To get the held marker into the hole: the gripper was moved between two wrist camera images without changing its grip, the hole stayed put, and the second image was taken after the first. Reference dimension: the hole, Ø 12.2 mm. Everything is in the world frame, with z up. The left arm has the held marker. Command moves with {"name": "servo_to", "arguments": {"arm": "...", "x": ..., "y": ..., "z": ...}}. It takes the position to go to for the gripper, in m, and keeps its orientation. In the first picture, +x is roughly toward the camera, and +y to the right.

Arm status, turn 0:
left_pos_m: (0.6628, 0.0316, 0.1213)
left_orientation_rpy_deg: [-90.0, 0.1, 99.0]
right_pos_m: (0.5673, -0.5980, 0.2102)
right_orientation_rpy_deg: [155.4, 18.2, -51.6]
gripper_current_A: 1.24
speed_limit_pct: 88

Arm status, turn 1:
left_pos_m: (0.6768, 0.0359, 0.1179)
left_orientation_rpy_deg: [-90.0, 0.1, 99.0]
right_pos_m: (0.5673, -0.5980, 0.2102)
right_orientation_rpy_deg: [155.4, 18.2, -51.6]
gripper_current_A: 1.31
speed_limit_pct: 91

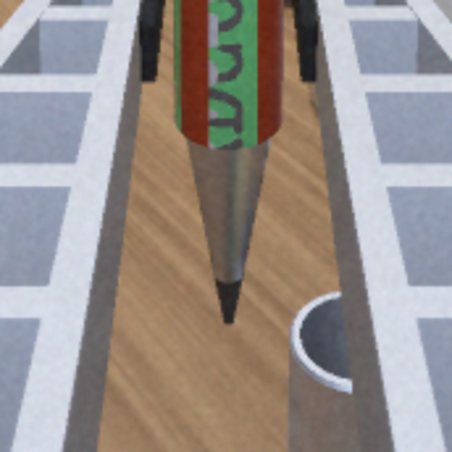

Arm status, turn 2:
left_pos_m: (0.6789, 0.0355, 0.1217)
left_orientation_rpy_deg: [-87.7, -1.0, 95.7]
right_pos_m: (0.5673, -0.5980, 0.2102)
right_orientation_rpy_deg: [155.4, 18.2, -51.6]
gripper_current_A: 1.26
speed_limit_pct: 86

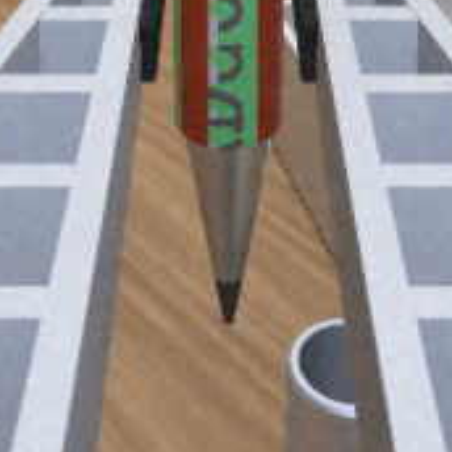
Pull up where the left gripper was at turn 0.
(0.6628, 0.0316, 0.1213)
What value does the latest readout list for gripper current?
1.26 A
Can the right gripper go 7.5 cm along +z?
{"name": "servo_to", "arguments": {"arm": "right", "x": 0.5673, "y": -0.5980, "z": 0.2852}}
